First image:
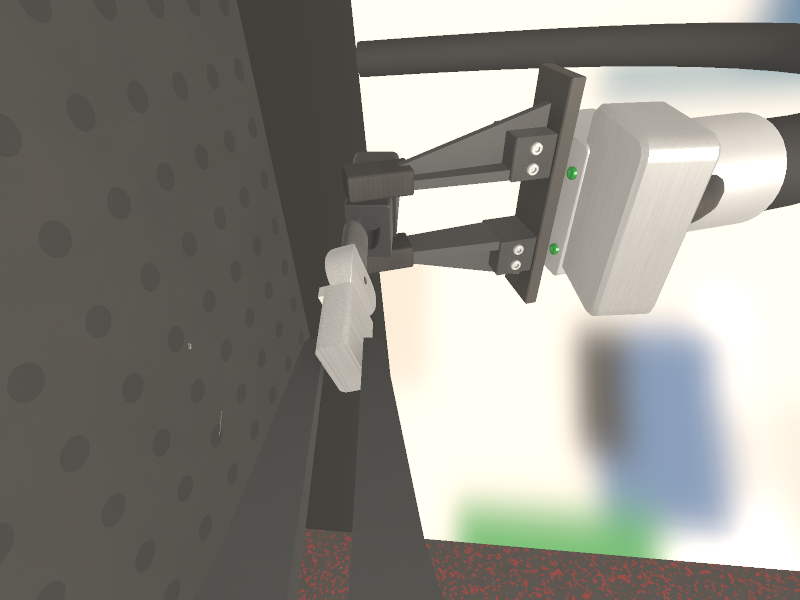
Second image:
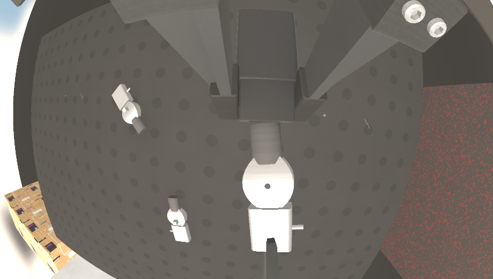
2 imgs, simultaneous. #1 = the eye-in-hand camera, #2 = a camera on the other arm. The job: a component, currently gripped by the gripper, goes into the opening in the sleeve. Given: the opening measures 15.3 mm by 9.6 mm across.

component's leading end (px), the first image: (355, 234)
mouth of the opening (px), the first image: (368, 232)
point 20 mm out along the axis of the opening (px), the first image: (363, 261)
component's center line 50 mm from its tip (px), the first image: (347, 330)
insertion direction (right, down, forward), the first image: [0.04, -0.63, 0.77]
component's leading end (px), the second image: (264, 123)
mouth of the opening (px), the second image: (265, 121)
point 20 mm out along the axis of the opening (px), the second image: (264, 166)
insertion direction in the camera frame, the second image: [0.02, -1.00, -0.07]
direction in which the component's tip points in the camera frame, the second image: [-0.08, -1.00, -0.02]
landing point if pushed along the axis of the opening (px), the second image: (264, 121)
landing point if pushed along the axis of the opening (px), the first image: (356, 233)
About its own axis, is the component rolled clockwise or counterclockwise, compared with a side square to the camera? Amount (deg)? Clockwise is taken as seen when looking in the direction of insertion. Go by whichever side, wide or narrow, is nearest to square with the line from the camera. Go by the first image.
counterclockwise, 24 deg
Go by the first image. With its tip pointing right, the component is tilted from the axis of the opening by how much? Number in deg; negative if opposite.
-4
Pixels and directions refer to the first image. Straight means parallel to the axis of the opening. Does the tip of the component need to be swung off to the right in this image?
Yes.
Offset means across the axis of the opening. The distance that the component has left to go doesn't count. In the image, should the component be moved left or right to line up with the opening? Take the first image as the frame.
Right
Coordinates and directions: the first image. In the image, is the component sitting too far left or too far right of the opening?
Left
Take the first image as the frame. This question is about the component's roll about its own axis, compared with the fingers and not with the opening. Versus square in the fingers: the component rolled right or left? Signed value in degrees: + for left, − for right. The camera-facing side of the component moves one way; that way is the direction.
16
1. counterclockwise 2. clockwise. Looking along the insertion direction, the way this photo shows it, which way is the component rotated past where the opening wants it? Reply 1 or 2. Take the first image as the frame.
1
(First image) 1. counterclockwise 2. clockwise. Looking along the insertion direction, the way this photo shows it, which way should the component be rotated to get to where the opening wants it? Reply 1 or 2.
2
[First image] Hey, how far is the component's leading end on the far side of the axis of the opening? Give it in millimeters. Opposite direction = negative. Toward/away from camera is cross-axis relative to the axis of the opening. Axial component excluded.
1.5
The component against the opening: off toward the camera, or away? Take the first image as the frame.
away
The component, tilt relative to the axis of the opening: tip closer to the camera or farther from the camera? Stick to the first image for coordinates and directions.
closer
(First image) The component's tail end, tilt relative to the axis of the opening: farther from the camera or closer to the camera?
farther
